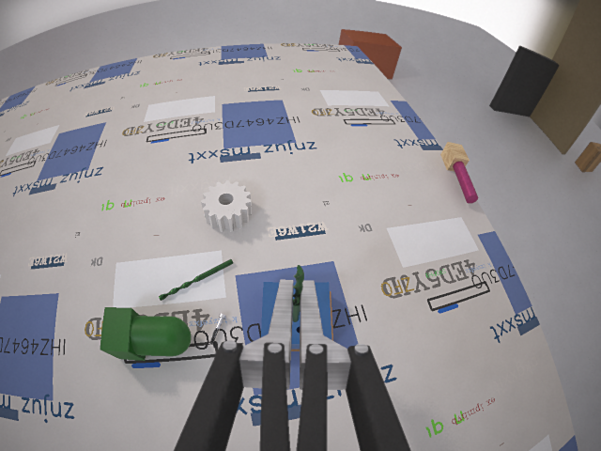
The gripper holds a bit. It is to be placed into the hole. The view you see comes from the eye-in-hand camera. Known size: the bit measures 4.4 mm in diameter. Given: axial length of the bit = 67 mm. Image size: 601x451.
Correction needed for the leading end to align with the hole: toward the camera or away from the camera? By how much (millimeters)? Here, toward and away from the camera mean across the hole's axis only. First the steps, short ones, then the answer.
Leading end at (295, 318), hole at (299, 329)
Gap along the axis ≈ 29.4 mm
Pushed straight in, it lands at (294, 331)
Its miss has a component of 2.1 px toward the camera
Scale that way ≈ 1.41 px/mm
Offset = 2.1 / 1.41 = 1.5 mm
Final answer: 1.5 mm away
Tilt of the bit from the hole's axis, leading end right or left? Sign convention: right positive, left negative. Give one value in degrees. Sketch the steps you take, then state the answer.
Leading end at (295, 318)
50 mm back along its center line: (298, 286)
If it were straight, that would be at (295, 284)
The difference has a component of 2.7 px right
At about 2.32 px/mm, that's 2.7 / 2.32 = 1.2 mm
Its tail end leans asin(1.2 / 50) = 1° that way, so its leading end points left
Final answer: -1
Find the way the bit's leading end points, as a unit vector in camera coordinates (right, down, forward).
[-0.05, 0.56, 0.83]
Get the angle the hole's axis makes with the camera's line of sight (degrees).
15
